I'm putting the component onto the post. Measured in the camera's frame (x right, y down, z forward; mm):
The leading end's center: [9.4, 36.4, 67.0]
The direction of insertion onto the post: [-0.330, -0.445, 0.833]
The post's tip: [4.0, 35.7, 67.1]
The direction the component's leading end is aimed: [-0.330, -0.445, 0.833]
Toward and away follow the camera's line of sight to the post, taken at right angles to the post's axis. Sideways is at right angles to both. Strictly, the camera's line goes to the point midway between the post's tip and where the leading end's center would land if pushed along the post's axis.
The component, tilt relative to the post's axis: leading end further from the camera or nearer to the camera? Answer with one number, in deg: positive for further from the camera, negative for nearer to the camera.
0
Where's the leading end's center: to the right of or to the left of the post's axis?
right
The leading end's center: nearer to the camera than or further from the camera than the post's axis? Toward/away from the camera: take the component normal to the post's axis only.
further
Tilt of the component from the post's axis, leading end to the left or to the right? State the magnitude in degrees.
0°
